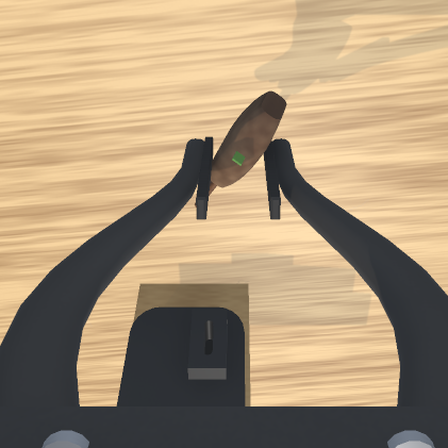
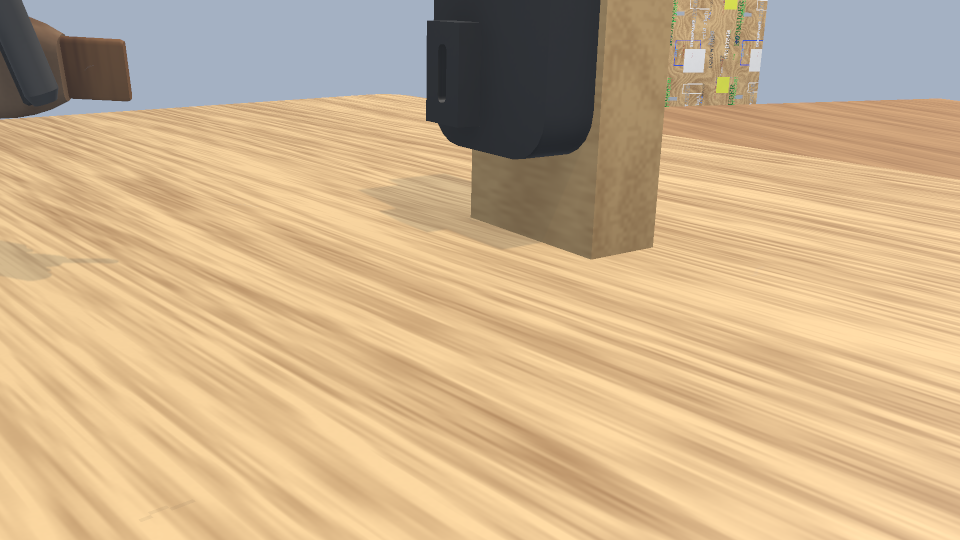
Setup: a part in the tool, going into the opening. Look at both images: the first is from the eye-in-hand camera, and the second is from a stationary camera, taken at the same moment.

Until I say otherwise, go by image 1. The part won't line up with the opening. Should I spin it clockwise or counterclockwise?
Spin it 17.1° counterclockwise.
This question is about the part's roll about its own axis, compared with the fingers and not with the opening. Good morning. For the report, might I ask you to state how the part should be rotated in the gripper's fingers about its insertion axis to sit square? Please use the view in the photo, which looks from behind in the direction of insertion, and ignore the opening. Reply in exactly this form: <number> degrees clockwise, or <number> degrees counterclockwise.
17.8 degrees counterclockwise
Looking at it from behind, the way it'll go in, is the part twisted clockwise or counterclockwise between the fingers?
clockwise
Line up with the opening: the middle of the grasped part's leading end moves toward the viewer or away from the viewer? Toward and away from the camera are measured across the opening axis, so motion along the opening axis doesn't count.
Away
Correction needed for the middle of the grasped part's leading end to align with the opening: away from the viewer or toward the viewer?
Away
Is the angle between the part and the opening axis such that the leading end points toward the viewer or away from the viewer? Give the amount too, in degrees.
5.3° away
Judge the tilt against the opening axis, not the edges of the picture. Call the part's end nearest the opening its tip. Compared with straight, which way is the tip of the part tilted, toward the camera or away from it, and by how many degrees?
Away from the camera, 5.3°
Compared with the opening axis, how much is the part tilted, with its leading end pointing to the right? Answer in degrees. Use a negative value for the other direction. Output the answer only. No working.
-30.7
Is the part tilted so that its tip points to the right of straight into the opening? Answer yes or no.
no
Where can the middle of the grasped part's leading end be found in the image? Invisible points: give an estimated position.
(202, 195)
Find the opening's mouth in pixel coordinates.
(208, 337)
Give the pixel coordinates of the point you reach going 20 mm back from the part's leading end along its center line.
(238, 149)
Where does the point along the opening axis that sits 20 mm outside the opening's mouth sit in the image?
(206, 299)
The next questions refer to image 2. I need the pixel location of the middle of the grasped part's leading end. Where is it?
(127, 71)
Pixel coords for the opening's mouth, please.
(442, 73)
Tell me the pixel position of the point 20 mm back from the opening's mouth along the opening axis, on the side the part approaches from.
(362, 76)
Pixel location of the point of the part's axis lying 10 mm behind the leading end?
(69, 67)
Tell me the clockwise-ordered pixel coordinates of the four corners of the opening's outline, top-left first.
(438, 43), (446, 44), (445, 103), (437, 102)
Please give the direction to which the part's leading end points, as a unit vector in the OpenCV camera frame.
[0.99, 0.03, 0.11]
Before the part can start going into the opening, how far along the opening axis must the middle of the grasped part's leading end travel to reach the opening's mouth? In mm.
68 mm
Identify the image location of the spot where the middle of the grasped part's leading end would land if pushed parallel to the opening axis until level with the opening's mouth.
(441, 62)
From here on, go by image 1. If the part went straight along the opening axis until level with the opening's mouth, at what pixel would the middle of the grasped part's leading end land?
(208, 343)
